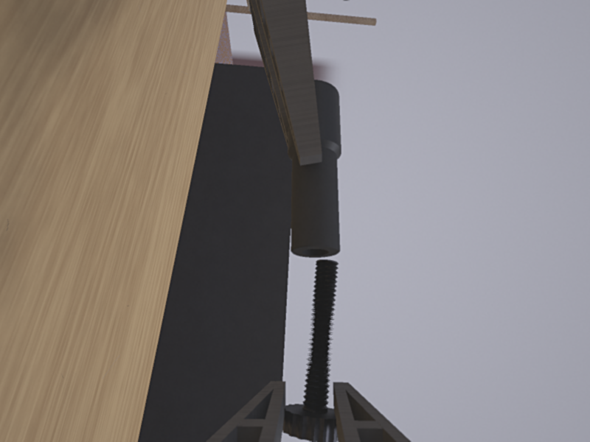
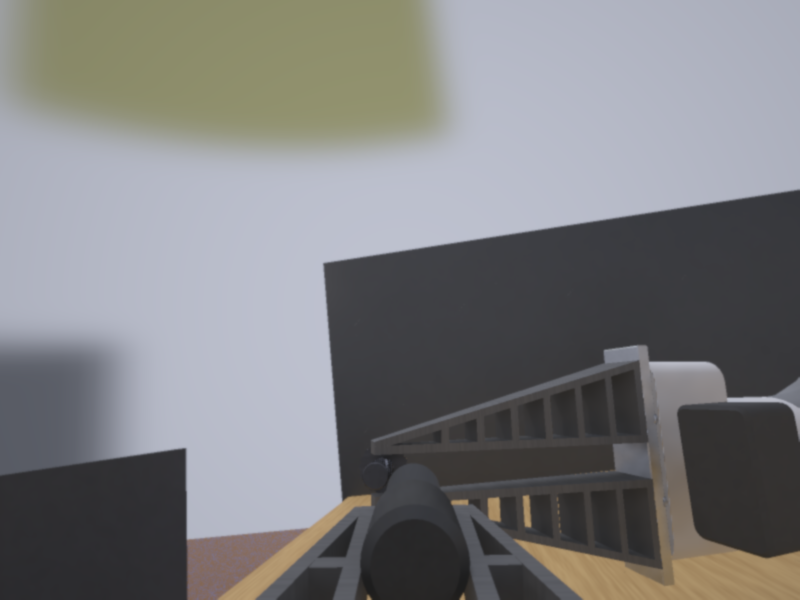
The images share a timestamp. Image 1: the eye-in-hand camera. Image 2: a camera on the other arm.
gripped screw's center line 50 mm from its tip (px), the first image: [313, 427]
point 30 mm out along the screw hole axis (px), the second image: [413, 473]
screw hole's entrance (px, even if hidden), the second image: [413, 490]
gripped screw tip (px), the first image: [327, 261]
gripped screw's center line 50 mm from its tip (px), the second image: [384, 467]
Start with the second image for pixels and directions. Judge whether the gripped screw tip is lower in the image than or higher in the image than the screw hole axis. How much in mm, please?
higher, 4.0 mm
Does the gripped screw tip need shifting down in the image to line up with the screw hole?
yes
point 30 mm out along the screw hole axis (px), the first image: [316, 355]
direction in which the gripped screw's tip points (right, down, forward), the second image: [-0.01, -0.28, -0.96]
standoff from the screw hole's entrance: 0.5 mm
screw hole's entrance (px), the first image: [315, 252]
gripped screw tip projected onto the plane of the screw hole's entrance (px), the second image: [375, 476]
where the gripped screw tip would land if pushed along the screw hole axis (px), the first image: [327, 260]
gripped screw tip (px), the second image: [375, 476]
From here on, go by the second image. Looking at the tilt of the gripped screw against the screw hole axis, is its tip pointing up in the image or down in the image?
up
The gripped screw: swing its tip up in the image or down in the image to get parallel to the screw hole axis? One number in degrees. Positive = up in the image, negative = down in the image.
-6
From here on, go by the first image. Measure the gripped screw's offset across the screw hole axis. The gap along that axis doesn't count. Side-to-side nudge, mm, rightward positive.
-3.7 mm
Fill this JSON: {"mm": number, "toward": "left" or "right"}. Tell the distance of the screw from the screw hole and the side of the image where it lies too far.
{"mm": 3.7, "toward": "right"}
